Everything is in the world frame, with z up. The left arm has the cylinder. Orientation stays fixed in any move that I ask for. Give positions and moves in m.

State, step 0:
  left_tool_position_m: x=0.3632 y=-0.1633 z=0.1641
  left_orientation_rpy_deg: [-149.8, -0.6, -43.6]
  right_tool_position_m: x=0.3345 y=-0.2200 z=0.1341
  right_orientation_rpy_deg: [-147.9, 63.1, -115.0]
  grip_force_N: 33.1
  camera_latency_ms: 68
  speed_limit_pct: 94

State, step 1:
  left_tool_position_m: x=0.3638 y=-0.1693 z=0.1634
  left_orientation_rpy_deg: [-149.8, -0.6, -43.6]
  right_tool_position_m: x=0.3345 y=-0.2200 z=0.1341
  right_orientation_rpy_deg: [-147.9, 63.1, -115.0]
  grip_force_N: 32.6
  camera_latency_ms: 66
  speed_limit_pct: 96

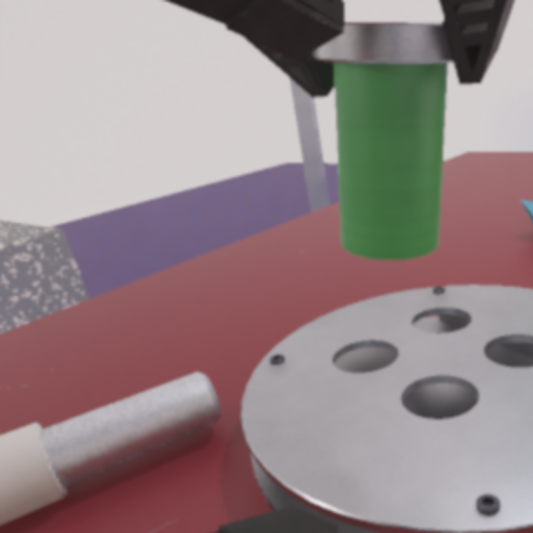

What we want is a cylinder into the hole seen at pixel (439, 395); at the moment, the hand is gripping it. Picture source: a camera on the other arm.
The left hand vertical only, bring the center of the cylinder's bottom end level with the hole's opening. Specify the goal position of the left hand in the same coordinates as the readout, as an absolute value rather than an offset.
x=0.3638 y=-0.1693 z=0.1001

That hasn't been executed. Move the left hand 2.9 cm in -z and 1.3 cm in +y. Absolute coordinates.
x=0.3638 y=-0.1563 z=0.1344

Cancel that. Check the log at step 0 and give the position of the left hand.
x=0.3632 y=-0.1633 z=0.1641
